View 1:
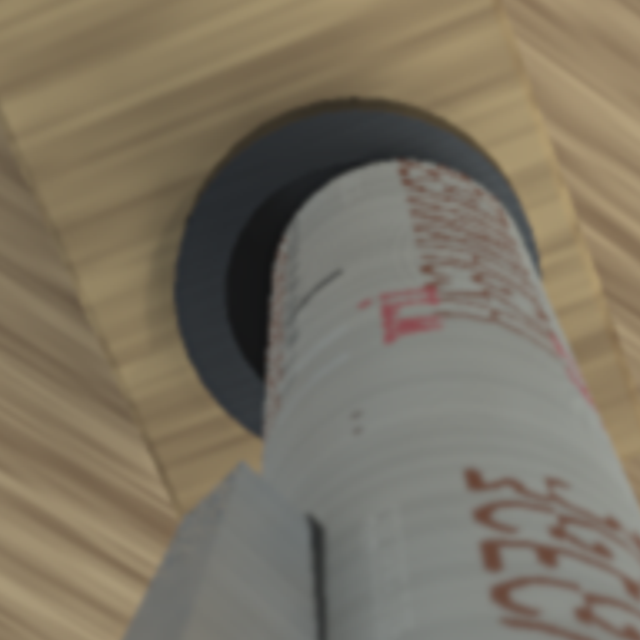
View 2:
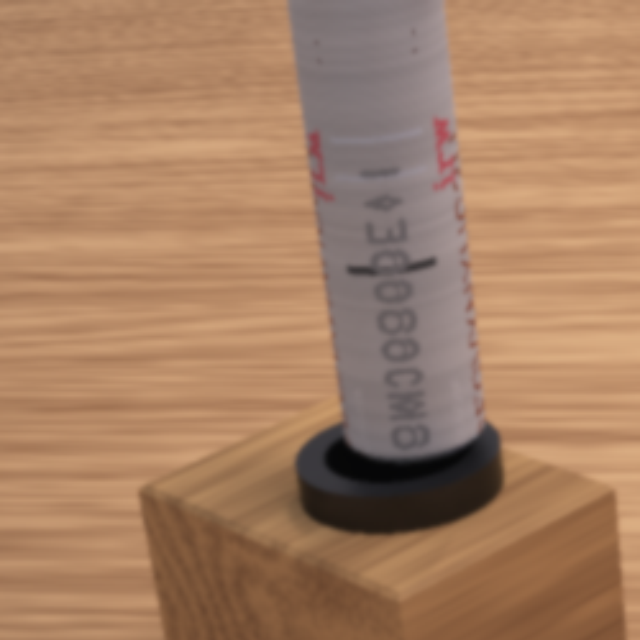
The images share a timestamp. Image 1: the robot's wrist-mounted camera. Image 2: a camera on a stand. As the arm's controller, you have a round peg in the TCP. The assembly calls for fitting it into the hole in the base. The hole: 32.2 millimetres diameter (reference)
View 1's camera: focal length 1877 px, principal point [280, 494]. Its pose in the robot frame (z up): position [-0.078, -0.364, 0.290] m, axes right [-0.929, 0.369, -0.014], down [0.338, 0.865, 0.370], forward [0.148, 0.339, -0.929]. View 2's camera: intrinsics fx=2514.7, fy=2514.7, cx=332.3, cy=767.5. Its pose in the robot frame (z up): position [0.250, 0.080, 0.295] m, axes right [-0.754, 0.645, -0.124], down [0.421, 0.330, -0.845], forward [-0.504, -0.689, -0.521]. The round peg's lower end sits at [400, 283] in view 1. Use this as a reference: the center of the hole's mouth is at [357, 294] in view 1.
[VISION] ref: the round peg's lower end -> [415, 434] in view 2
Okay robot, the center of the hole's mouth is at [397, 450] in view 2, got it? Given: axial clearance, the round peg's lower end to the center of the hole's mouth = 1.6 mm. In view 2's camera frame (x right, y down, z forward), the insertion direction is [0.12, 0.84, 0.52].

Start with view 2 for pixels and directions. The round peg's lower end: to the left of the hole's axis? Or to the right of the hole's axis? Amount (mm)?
Right, 4.3 mm
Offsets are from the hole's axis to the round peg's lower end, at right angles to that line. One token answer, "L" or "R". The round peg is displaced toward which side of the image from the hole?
R
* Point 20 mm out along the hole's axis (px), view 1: [361, 342]
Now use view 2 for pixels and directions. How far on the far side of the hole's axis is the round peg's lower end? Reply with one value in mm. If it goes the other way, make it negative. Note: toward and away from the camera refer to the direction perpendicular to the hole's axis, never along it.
+3.3
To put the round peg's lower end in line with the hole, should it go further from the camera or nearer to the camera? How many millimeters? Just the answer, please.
Nearer, 3.3 mm
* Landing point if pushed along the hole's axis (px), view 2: [416, 441]
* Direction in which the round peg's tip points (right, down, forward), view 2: [0.12, 0.84, 0.52]
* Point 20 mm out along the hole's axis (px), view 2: [387, 363]
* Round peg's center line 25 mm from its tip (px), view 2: [403, 326]
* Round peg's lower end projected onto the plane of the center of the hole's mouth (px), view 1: [399, 279]
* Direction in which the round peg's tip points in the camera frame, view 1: [0.01, -0.37, 0.93]
